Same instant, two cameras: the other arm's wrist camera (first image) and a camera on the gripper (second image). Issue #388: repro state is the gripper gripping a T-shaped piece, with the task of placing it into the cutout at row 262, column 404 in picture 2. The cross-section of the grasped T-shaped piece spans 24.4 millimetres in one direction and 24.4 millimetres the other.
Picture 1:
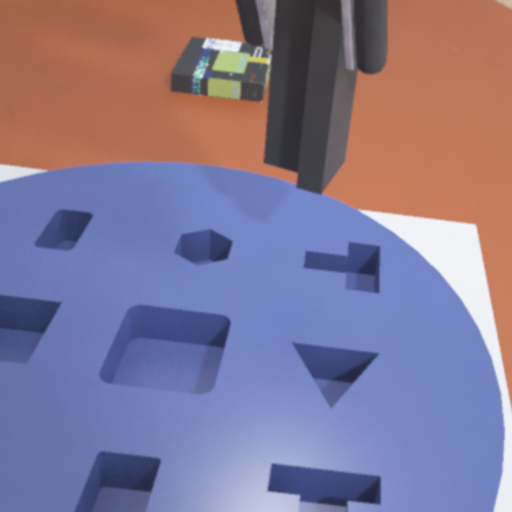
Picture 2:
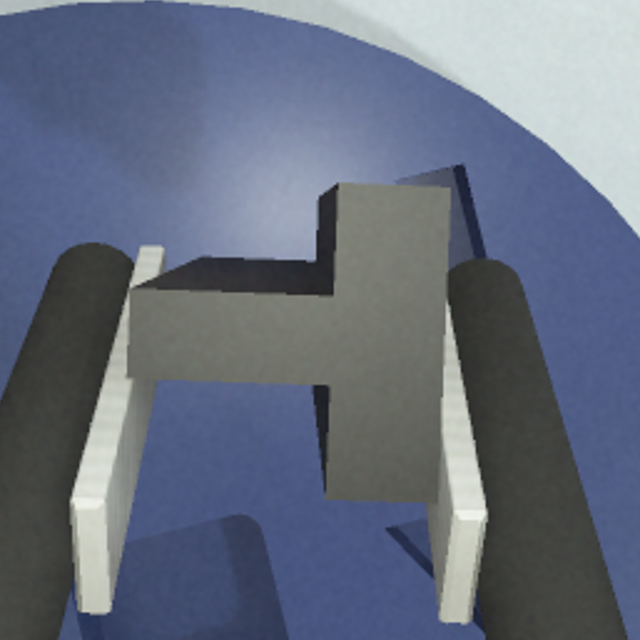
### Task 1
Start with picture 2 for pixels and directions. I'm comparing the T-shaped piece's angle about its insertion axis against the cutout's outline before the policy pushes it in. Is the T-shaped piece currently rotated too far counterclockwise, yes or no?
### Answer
No.
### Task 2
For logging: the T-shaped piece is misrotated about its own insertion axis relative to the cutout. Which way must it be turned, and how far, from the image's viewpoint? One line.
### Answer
counterclockwise 16 degrees
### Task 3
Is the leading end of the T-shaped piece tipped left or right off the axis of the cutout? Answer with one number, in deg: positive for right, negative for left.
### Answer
0
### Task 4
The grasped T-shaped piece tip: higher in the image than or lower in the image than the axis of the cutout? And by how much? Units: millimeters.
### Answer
lower, 1.5 mm
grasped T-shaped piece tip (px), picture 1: (300, 168)
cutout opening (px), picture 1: (342, 263)
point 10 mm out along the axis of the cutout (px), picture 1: (345, 241)
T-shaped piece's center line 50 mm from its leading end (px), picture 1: (315, 29)
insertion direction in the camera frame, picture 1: [-0.12, 0.85, 0.51]
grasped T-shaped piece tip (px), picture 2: (289, 285)
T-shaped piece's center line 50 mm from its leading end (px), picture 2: (288, 316)
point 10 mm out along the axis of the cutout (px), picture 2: (410, 265)
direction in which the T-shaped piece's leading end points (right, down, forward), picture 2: [-0.04, 0.01, 1.00]
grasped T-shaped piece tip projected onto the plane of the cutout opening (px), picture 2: (290, 272)
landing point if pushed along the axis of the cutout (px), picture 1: (291, 252)
